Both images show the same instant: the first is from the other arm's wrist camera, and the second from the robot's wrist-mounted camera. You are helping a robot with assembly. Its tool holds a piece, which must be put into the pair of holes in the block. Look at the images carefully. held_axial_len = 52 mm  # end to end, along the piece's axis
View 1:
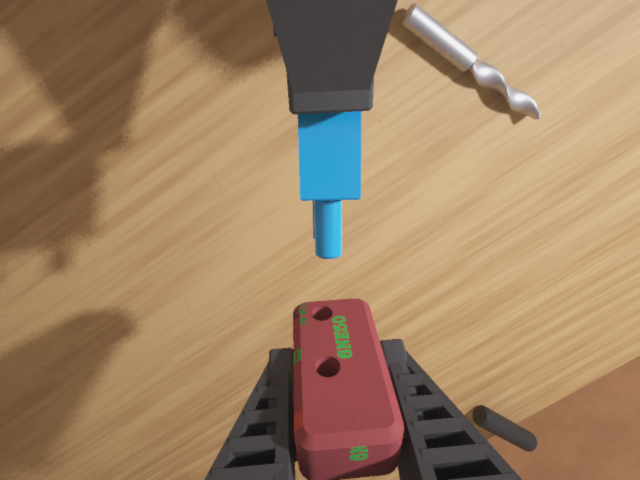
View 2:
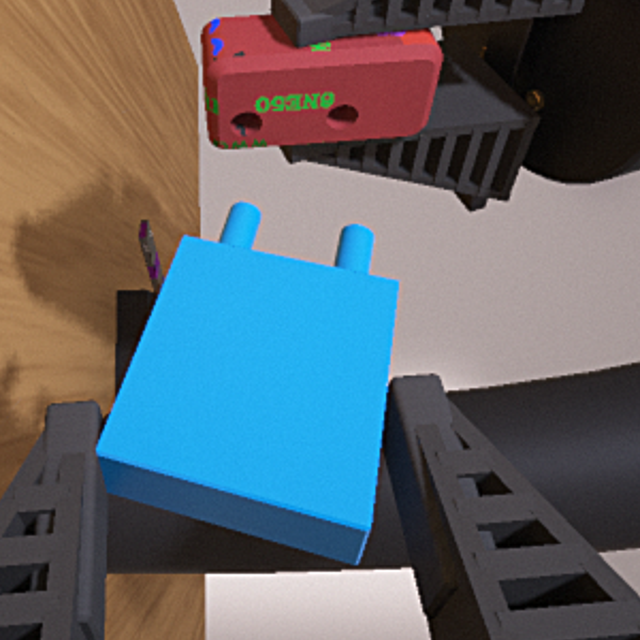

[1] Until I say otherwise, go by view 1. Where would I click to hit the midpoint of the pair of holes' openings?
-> (324, 337)
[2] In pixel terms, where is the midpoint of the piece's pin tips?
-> (325, 247)
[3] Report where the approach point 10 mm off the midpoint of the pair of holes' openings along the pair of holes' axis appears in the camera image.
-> (323, 311)
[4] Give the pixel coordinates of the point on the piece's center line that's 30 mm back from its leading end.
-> (324, 123)
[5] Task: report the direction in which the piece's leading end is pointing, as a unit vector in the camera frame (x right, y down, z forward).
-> [0.02, 0.98, 0.19]
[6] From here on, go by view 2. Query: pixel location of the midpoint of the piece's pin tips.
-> (301, 222)
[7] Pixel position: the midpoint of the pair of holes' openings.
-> (294, 120)
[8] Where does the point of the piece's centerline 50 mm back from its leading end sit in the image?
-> (229, 497)
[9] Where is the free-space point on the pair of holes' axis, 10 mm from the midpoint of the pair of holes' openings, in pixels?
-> (302, 154)
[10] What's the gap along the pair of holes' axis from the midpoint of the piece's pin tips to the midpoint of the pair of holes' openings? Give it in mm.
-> 29 mm
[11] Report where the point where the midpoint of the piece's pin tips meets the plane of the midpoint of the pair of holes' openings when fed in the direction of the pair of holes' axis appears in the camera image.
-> (278, 116)
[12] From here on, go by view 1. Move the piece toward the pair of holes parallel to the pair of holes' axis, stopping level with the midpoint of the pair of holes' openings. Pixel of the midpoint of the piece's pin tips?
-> (328, 328)
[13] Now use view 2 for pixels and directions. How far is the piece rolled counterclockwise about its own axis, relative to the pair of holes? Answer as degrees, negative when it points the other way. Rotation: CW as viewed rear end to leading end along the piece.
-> -1
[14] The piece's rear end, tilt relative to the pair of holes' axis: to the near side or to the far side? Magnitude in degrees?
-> near side, 7 deg
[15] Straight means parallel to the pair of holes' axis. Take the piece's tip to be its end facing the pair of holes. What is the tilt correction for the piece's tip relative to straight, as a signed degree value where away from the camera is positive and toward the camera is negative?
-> -7°
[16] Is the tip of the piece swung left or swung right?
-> It's swung right.
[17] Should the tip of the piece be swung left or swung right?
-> It should be swung left.
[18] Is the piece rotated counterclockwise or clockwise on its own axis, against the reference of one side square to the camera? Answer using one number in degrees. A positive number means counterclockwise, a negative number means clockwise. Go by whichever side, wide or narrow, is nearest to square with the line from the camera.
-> 6
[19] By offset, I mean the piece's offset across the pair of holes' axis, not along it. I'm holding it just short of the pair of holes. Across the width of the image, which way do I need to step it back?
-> To the right.
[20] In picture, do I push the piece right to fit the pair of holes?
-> Yes
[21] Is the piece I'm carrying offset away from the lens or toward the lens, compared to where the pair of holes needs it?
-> It's offset toward the lens.
